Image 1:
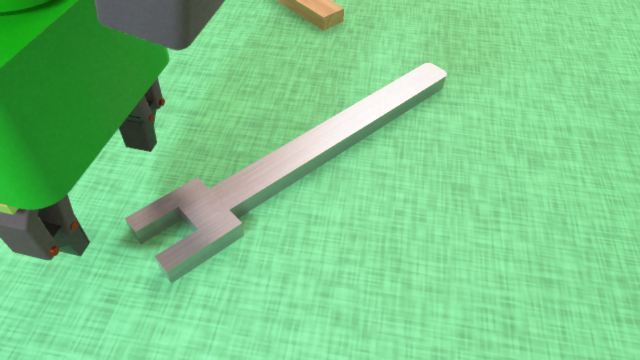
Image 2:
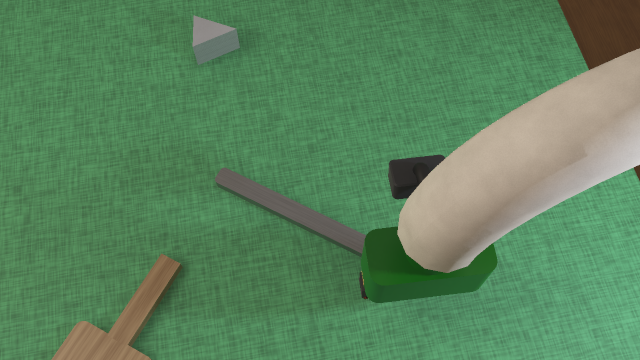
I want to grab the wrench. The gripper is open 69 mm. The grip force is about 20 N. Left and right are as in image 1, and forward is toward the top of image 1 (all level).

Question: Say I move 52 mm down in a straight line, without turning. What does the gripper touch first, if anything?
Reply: The table
